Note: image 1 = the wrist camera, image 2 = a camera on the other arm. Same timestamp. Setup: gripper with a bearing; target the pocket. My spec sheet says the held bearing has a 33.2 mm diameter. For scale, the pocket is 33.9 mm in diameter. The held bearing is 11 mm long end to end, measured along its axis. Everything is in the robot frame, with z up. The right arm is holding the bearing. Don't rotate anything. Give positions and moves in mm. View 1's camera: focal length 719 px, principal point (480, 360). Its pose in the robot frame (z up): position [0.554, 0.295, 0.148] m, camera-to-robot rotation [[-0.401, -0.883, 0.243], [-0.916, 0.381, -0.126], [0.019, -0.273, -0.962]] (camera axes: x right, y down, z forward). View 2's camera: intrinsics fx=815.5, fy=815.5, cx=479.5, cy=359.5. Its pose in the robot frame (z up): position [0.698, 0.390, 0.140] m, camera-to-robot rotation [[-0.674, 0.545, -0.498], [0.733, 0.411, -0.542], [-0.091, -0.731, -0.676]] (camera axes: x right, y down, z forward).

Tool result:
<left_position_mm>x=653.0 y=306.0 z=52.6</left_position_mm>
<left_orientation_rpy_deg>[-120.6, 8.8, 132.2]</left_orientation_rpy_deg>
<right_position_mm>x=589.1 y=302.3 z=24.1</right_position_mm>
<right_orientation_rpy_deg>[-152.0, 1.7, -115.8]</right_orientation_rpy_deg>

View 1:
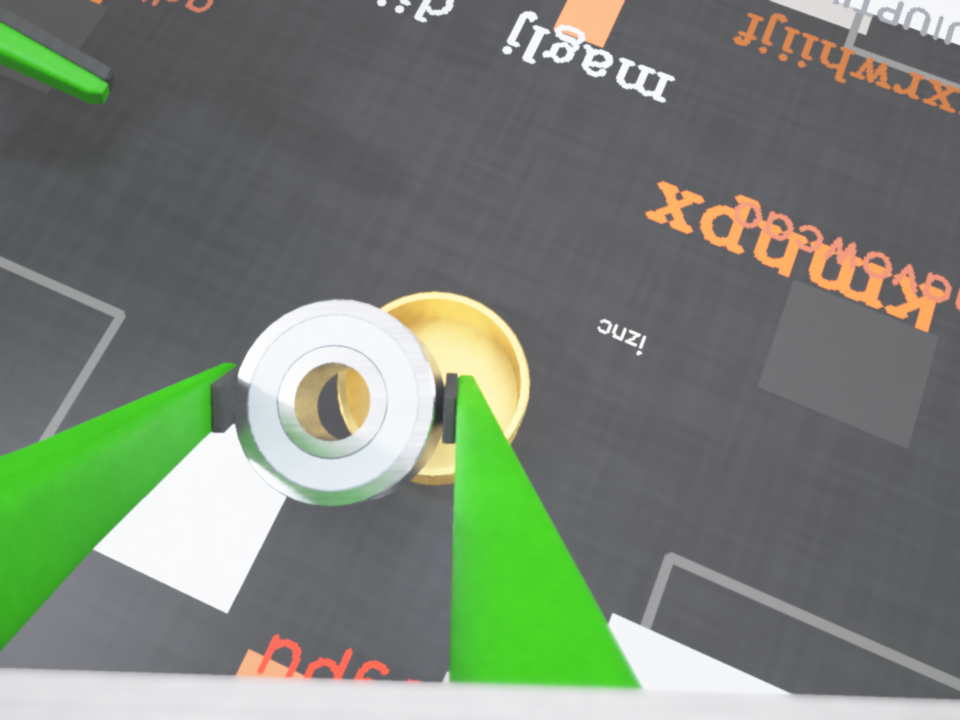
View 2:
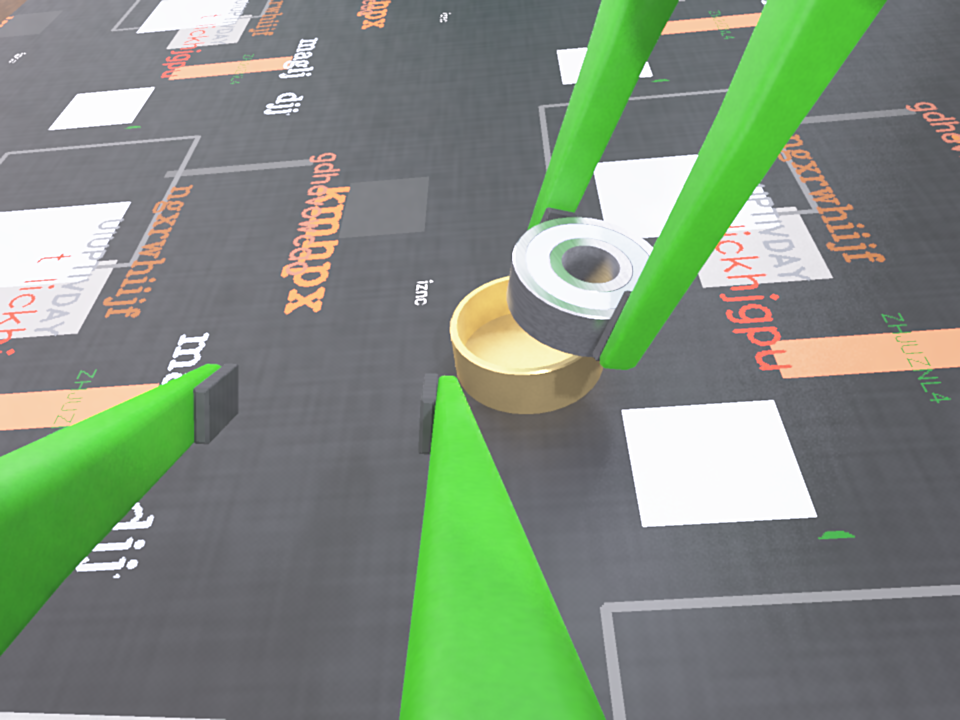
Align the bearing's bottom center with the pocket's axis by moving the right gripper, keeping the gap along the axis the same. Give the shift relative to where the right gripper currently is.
x=1.4 y=-15.4 z=0.0

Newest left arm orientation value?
[-120.6, 8.8, 132.2]
